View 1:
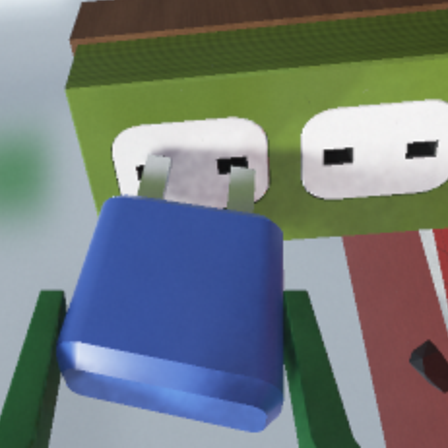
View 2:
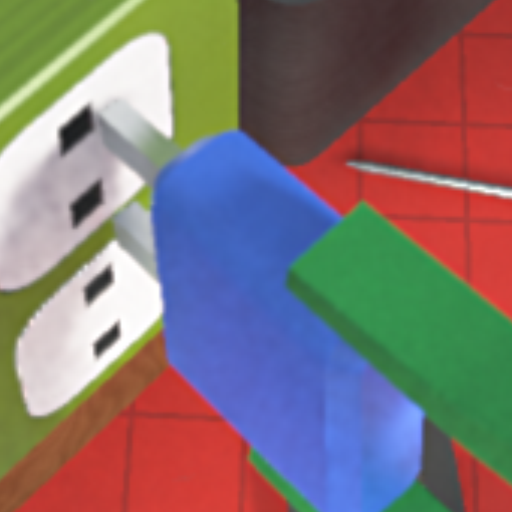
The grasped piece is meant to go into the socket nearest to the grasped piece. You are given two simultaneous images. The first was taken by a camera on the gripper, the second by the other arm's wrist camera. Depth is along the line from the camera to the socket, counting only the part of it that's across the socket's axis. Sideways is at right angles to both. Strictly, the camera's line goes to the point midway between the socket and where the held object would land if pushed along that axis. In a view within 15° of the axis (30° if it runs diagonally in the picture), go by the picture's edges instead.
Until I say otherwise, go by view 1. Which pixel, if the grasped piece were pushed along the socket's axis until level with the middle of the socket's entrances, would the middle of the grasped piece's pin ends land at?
(200, 157)
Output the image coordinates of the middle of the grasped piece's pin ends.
(200, 165)
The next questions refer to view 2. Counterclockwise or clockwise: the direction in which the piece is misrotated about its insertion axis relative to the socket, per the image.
clockwise
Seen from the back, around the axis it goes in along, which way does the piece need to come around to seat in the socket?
Counterclockwise
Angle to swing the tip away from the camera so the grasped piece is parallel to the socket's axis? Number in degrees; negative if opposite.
-10.8
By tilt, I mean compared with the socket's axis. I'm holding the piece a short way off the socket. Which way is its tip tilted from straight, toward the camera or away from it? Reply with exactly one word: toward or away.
away
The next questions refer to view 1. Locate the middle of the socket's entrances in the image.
(192, 168)
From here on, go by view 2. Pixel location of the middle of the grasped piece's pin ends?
(117, 171)
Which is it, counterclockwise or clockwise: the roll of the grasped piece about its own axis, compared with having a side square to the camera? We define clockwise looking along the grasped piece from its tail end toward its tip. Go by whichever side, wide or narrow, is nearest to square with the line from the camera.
clockwise
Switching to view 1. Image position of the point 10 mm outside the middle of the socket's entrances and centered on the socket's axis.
(193, 199)
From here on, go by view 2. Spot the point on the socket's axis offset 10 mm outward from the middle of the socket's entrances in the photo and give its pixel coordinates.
(133, 217)
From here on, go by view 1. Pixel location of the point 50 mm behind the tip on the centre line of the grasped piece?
(164, 390)
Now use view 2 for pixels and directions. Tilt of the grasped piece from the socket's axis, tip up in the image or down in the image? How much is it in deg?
down, 0.6°
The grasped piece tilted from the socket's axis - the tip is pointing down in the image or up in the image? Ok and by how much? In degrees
down, 0.6°
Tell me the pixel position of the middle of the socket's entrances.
(81, 167)
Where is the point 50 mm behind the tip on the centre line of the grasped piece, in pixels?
(383, 415)
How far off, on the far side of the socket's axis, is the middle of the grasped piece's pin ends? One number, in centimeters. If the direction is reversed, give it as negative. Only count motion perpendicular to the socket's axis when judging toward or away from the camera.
+0.36
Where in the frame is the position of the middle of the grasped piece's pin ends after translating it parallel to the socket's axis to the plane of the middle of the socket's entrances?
(103, 158)
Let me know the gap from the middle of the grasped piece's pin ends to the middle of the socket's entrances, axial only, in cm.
0.26 cm
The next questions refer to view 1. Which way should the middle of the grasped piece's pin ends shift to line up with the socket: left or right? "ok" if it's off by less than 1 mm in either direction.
left
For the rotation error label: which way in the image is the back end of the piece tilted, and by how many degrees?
Left, 10.3°
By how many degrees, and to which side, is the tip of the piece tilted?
10.3° to the right
